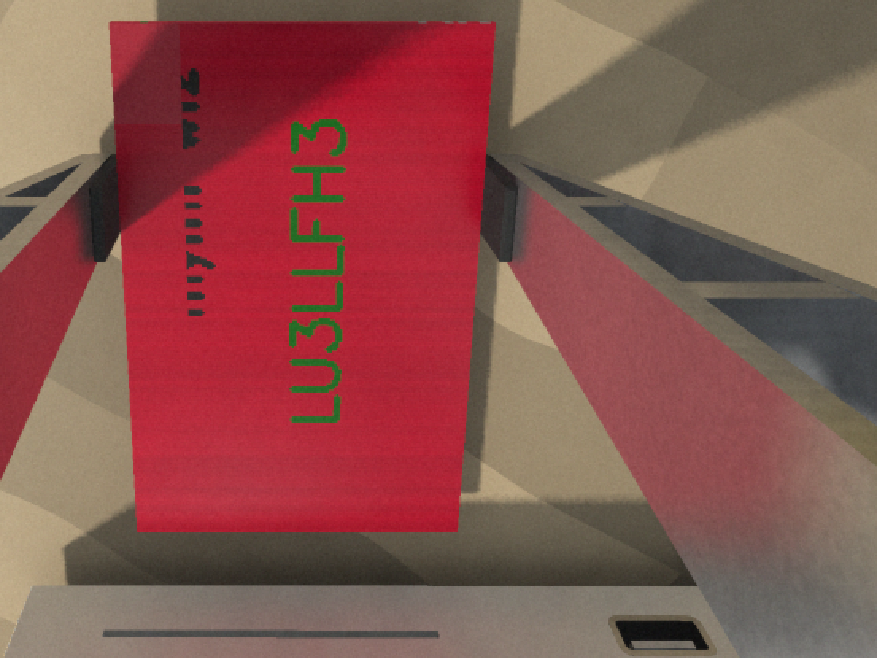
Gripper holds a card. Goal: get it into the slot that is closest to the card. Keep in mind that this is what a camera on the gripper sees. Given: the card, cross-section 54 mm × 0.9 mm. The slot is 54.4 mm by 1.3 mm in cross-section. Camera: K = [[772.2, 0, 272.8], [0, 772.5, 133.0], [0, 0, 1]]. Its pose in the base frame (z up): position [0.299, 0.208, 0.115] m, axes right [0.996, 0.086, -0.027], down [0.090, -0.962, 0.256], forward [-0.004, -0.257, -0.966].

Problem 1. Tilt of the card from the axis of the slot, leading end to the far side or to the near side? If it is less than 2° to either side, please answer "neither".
neither

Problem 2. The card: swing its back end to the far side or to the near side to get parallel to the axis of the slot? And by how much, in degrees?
Far side, 0.4°

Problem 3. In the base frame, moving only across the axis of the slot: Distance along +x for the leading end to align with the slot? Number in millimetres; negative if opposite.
-4.6

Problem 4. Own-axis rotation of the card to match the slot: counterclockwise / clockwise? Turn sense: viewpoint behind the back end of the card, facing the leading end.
Clockwise

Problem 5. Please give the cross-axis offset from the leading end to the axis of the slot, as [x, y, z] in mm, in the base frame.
[-4.6, -0.5, 9.0]

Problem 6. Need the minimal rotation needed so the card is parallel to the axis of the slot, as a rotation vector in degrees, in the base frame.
[0, 0, 1]

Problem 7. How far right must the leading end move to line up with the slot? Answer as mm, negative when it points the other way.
-5.0

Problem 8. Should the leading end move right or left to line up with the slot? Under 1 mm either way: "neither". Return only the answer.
Left

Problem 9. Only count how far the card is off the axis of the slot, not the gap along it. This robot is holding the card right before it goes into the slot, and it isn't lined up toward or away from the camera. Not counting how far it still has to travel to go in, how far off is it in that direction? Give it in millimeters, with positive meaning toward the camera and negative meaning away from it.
-8.8 mm

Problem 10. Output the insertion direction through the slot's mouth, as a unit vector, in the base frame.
[0.11, -0.99, 0.00]

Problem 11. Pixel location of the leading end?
(297, 531)

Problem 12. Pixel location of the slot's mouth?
(269, 634)

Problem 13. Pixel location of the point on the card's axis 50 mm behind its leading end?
(299, 258)

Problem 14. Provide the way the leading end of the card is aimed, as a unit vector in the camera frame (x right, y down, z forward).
[0.00, 0.97, 0.26]

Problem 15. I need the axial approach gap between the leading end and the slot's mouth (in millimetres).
11.7 mm

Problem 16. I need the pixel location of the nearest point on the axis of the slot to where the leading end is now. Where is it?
(267, 574)

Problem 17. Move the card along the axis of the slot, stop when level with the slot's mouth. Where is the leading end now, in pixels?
(298, 588)

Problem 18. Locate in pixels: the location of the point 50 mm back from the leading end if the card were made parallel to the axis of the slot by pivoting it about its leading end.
(291, 257)

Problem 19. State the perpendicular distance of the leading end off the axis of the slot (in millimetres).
10.1 mm

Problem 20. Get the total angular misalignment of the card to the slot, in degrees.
1.5°
